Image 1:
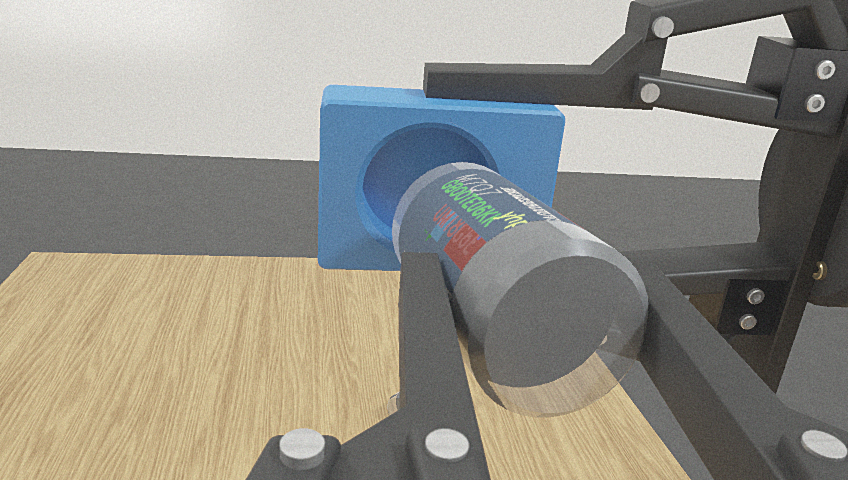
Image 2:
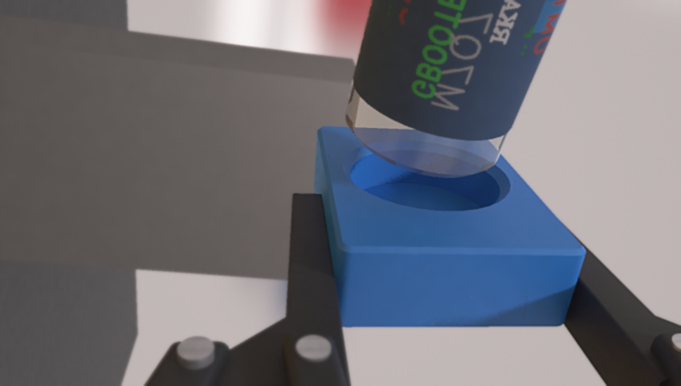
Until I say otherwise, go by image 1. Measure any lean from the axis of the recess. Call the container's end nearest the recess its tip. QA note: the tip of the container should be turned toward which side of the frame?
Right
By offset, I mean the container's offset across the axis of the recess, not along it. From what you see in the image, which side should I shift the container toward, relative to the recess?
The left
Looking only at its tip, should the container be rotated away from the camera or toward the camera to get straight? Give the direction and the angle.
Toward the camera, 3.6°
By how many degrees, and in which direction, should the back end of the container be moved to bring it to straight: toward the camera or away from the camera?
3.6°, away from the camera
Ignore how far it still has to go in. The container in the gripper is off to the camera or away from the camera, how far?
Away from the camera, 5.6 mm.
